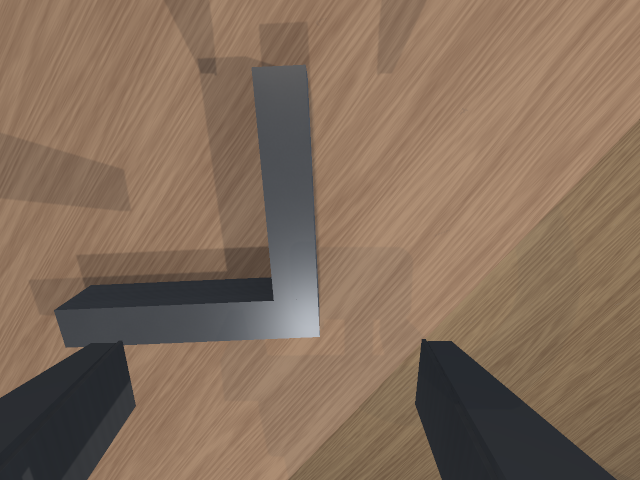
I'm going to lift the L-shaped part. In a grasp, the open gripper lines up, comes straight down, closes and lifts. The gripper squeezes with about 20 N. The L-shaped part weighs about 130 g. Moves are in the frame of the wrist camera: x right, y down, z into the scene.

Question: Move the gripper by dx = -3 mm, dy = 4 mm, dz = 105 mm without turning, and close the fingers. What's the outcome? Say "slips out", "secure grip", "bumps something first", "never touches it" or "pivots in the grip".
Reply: bumps something first
